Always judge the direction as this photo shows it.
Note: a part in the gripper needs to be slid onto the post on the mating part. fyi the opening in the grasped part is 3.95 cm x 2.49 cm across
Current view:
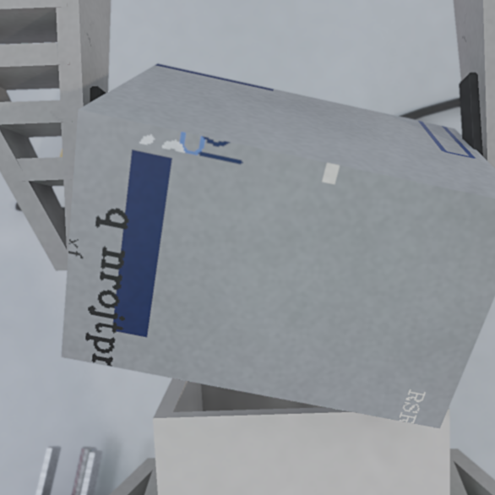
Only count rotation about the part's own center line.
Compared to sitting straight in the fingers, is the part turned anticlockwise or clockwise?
clockwise
